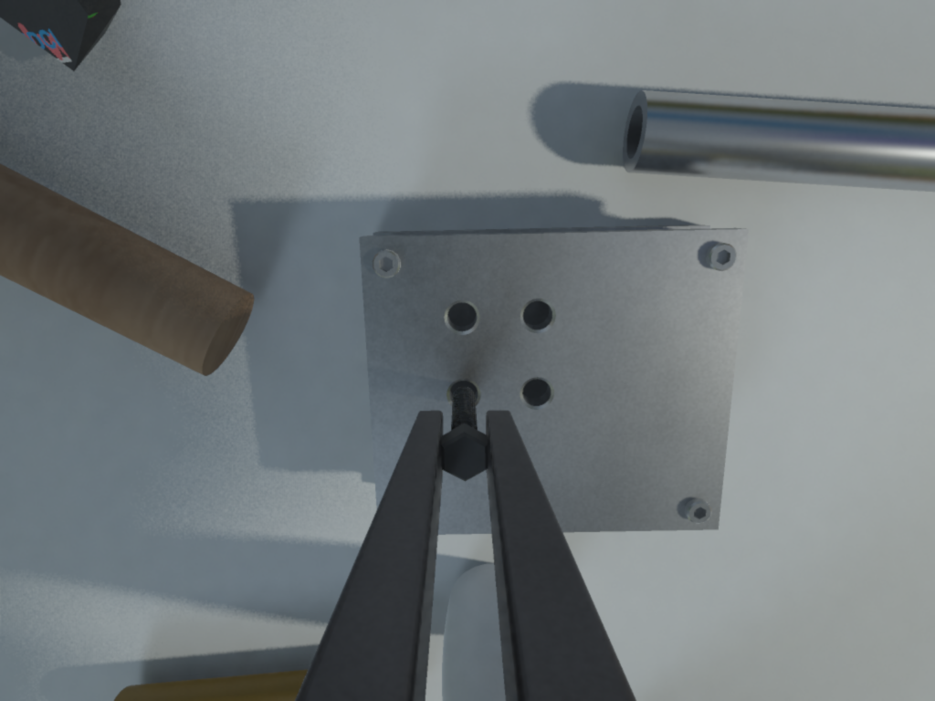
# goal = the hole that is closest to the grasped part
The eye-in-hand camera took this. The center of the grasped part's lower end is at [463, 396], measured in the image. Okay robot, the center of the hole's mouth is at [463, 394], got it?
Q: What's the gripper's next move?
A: It's lined up and straight, so guide it straight in.
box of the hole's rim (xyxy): [449, 381, 478, 408]
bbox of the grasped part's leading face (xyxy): [452, 386, 474, 406]
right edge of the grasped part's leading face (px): [474, 396]
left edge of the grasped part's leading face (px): [452, 396]
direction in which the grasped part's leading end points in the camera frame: [0.00, -0.25, 0.97]
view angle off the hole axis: 19°
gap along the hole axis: 1.6 mm
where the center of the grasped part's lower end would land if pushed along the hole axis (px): [463, 394]
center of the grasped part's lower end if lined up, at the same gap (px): [463, 397]
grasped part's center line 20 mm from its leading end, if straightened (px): [463, 431]
